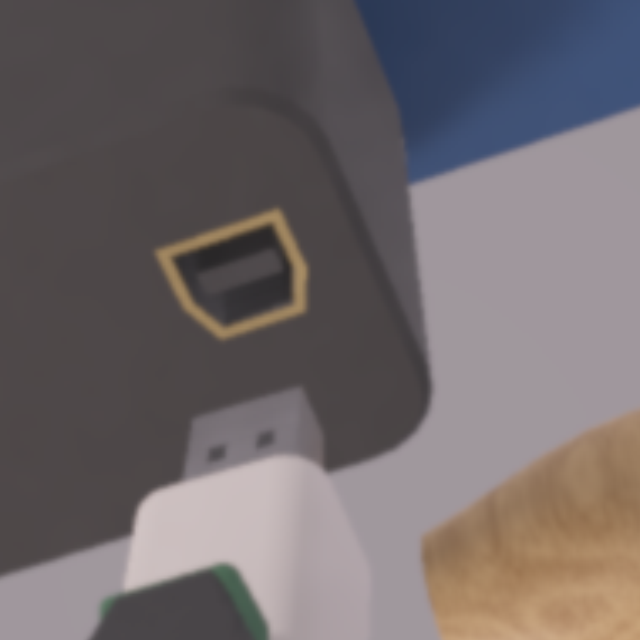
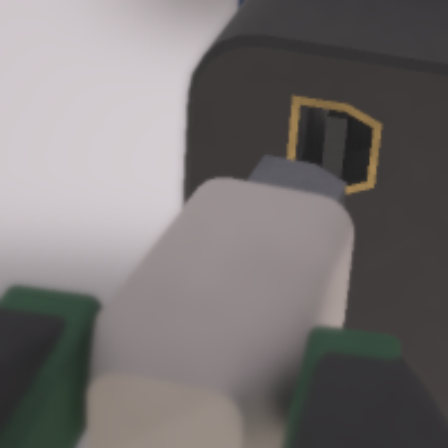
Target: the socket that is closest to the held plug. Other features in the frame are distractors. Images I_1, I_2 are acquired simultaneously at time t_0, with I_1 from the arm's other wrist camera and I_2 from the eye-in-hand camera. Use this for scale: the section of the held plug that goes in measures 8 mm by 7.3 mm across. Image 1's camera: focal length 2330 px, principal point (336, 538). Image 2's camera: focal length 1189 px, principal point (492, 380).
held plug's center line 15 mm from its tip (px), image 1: (252, 571)
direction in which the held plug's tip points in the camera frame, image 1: [0.04, -0.59, 0.81]
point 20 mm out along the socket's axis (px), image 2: (314, 217)
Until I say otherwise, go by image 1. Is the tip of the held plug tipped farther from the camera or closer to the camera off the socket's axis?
farther
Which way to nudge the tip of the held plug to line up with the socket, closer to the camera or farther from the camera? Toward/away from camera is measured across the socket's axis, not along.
farther
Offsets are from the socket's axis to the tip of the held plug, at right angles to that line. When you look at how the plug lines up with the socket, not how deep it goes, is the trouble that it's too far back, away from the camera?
No
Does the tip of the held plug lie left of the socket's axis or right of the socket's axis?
right
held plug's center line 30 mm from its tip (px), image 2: (206, 373)
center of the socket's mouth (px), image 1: (240, 278)
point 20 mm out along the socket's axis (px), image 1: (242, 438)
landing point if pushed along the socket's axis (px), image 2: (327, 128)
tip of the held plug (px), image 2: (303, 203)
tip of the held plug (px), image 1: (266, 441)
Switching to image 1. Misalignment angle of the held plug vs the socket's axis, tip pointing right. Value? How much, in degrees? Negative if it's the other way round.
4.5
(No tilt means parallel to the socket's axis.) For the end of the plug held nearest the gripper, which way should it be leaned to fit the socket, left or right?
right
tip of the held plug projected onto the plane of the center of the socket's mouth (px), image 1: (261, 260)
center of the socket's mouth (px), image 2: (333, 149)
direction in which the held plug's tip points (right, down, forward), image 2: [0.08, -0.50, 0.86]
